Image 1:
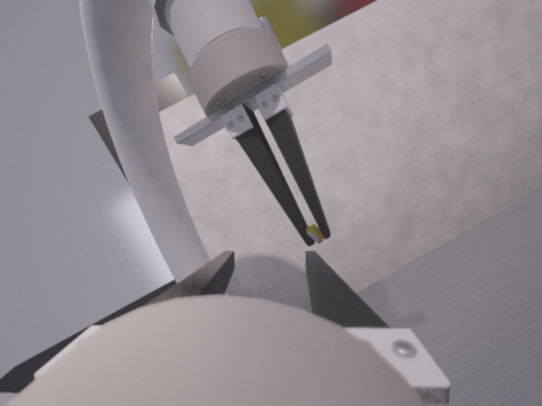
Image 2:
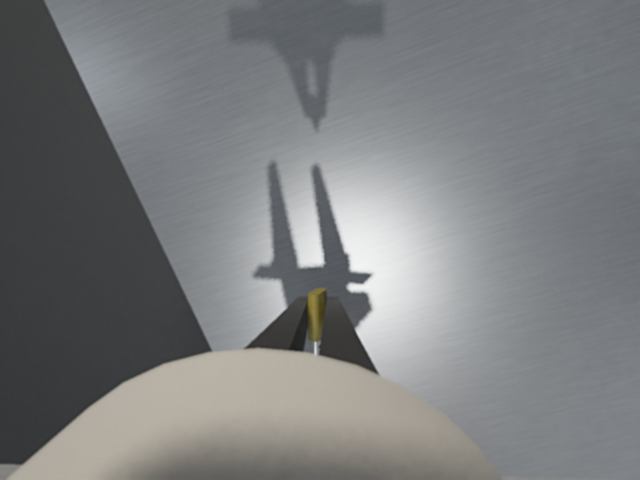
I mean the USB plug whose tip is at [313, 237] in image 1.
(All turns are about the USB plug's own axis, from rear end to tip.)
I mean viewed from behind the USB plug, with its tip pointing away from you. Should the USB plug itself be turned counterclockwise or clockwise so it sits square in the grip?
counterclockwise
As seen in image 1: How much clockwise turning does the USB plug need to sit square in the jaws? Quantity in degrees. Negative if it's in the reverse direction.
+22
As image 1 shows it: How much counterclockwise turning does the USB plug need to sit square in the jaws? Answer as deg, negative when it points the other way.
-22
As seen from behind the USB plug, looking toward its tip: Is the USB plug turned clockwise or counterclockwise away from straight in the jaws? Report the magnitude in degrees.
22° clockwise
